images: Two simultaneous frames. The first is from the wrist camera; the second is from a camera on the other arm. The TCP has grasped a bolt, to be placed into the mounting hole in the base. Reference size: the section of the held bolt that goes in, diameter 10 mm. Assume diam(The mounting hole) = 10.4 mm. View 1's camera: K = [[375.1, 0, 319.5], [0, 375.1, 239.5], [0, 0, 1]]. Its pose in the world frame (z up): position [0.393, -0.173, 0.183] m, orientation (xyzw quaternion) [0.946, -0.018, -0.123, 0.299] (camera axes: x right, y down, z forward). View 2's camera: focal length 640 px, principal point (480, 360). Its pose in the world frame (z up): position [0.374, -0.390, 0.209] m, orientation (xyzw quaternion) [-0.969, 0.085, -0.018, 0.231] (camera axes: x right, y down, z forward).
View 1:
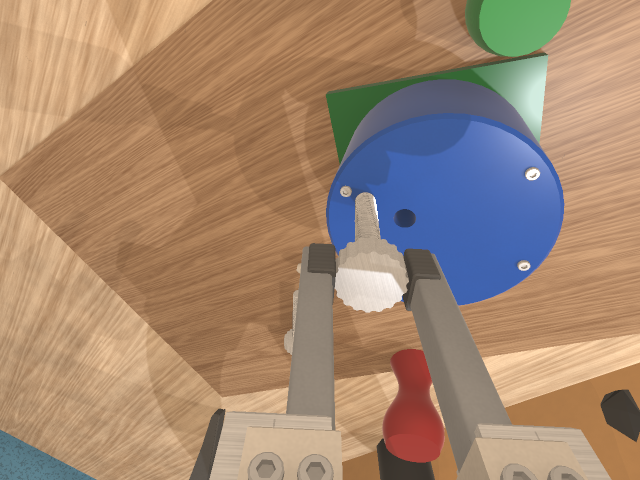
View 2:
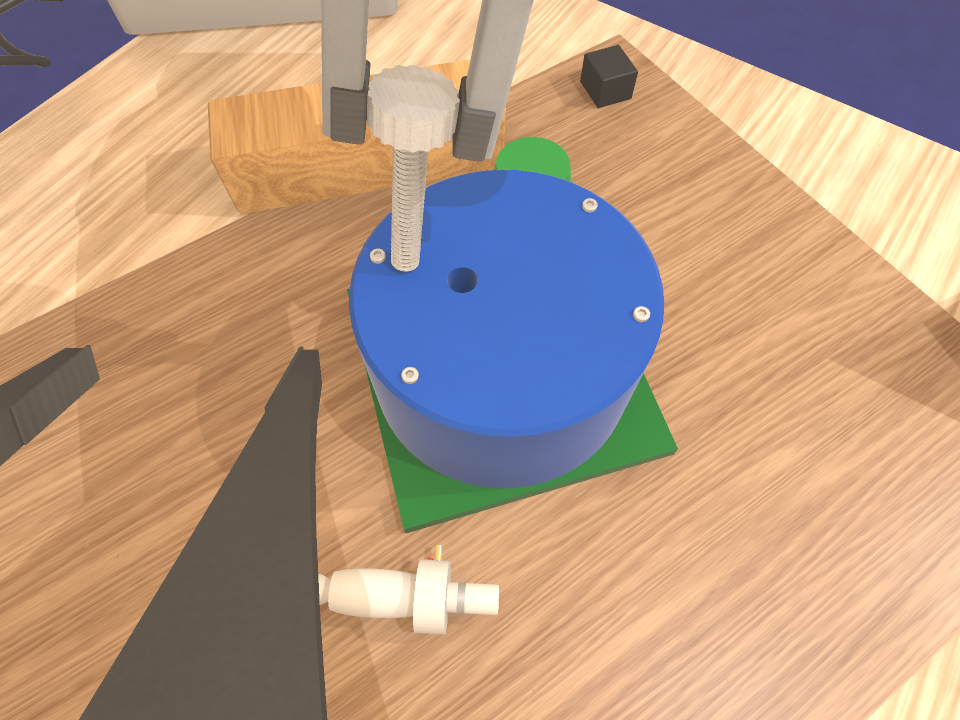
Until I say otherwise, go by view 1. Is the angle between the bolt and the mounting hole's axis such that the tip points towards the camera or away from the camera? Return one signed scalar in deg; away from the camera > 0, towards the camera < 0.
+6.4

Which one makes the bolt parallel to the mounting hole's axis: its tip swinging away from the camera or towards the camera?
Towards

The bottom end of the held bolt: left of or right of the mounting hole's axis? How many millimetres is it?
19.5 mm left

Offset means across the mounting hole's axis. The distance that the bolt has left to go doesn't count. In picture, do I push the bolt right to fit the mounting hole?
Yes

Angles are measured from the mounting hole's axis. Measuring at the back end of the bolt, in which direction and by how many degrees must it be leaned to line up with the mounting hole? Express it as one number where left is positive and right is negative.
+8.0°

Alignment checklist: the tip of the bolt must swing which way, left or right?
right

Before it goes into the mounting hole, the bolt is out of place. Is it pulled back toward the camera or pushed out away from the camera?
Pulled back

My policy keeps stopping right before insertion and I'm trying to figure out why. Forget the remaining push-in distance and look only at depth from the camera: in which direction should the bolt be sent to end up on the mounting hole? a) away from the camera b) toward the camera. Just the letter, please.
a

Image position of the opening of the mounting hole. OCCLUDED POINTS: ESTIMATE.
(404, 218)

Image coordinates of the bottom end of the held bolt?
(365, 201)

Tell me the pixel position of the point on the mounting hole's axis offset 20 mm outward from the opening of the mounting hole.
(402, 242)

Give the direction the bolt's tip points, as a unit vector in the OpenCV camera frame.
[0.08, -0.49, 0.87]

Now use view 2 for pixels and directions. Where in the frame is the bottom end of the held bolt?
(405, 261)

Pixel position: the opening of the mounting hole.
(462, 280)

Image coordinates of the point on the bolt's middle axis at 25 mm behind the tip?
(407, 206)

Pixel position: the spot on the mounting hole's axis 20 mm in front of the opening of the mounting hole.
(460, 243)

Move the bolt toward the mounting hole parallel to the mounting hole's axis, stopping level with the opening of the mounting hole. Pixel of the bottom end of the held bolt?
(405, 264)

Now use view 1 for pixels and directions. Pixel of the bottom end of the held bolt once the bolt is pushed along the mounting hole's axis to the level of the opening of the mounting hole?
(365, 199)
